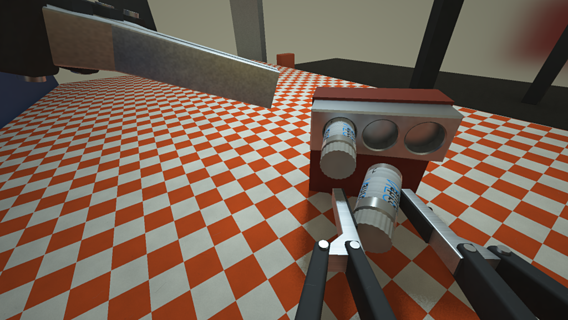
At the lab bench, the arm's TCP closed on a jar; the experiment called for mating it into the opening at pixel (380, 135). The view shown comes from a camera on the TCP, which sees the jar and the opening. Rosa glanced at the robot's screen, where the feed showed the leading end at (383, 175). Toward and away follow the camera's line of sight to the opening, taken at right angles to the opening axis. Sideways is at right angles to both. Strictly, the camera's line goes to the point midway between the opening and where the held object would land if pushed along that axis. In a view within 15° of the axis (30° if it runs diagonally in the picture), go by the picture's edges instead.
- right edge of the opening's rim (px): (398, 131)
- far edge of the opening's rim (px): (383, 149)
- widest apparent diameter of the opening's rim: 36 px
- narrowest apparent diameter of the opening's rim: 29 px
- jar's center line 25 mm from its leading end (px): (379, 195)
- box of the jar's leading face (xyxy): [369, 164, 399, 186]
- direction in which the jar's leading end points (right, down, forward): [0.48, -0.52, 0.70]
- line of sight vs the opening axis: 28°
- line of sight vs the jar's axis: 36°
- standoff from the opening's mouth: 28.9 mm
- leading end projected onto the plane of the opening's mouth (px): (379, 157)
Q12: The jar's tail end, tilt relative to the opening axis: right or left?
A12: left
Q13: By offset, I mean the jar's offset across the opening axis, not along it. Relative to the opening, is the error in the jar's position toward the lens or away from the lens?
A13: Away from the lens
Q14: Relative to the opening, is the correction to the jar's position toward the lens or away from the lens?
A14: Toward the lens
